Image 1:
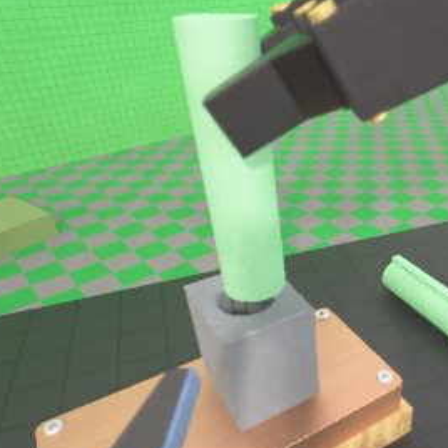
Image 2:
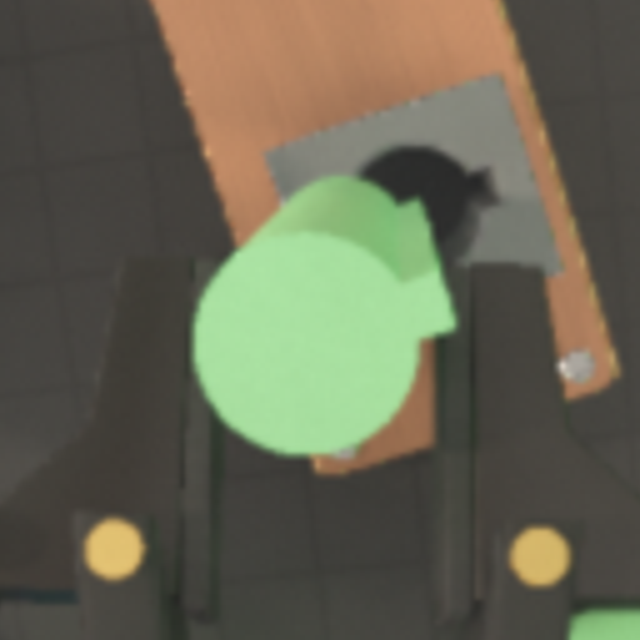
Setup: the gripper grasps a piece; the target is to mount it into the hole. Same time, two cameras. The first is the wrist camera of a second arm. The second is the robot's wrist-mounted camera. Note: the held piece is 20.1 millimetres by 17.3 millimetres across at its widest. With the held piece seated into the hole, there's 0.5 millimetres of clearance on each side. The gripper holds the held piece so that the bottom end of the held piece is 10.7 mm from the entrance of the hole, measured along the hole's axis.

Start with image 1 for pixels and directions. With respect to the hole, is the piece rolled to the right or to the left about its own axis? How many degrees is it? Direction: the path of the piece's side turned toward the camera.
0 deg

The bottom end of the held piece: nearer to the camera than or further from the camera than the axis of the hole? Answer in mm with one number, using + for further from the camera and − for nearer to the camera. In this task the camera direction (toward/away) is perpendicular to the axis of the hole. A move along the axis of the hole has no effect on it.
-10

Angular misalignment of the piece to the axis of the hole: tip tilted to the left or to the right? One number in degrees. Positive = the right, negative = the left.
0

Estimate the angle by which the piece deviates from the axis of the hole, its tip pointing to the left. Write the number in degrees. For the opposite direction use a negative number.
0
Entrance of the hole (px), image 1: (246, 296)
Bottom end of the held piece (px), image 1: (255, 283)
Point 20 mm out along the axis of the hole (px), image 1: (237, 241)
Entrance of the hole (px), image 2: (415, 212)
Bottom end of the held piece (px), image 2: (341, 243)
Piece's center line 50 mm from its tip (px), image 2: (319, 307)
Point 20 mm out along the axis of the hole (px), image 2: (418, 226)
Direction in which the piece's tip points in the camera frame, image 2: [0.05, -0.22, 0.98]
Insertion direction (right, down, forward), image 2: [0.05, -0.22, 0.98]
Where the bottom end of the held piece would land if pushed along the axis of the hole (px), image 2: (344, 234)
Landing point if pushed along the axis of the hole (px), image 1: (259, 312)
